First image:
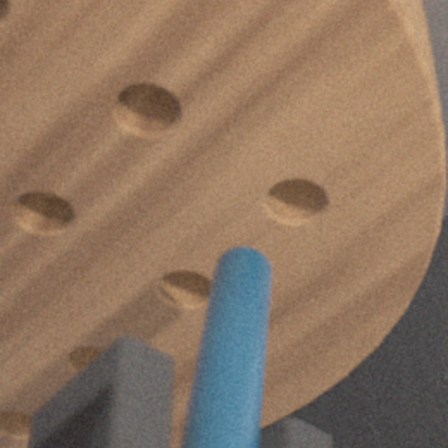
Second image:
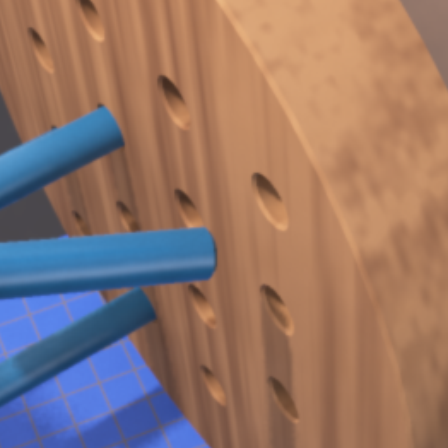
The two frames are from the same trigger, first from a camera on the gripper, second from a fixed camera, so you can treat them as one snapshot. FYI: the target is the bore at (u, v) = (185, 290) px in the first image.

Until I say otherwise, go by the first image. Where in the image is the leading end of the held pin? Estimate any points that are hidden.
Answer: [243, 270]
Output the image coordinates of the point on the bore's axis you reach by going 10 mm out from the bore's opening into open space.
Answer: [181, 337]
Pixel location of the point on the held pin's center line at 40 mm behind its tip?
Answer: [222, 421]
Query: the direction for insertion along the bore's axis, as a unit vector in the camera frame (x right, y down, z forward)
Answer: [0.05, -0.70, 0.71]
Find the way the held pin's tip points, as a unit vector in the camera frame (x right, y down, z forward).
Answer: [0.08, -0.37, 0.92]
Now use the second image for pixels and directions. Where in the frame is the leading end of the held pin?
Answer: [209, 253]
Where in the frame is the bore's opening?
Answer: [277, 310]
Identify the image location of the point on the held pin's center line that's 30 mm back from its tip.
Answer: [29, 269]
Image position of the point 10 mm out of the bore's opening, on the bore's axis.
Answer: [230, 337]
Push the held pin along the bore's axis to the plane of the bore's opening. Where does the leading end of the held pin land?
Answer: [260, 224]
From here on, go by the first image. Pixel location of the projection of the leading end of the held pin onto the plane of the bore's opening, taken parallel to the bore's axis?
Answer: [245, 221]
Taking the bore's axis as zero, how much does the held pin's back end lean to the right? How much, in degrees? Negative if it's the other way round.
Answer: -3.2
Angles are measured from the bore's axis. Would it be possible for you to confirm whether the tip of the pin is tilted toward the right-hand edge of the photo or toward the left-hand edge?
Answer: It is tilted toward the right-hand edge.
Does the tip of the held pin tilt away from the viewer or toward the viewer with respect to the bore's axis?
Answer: Away
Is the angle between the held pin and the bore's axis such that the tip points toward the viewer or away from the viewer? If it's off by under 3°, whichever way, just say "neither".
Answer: Away
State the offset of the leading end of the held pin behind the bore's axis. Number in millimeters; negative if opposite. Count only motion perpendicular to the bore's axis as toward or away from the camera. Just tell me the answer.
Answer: -18
